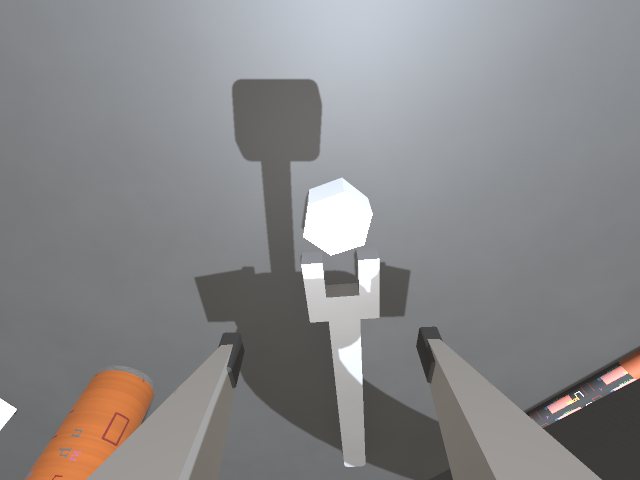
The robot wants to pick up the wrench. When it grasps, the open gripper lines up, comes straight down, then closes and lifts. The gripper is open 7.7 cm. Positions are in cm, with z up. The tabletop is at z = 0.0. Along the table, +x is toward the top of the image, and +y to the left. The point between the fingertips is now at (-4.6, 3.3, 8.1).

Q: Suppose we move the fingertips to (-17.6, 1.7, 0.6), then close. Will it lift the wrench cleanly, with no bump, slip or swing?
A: Yes.

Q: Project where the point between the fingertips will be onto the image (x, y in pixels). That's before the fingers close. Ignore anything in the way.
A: (344, 374)

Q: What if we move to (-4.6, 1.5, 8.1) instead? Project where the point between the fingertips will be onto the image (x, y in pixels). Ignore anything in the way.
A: (371, 339)

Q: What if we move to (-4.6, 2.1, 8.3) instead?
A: (358, 343)

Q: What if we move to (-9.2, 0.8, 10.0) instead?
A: (384, 438)
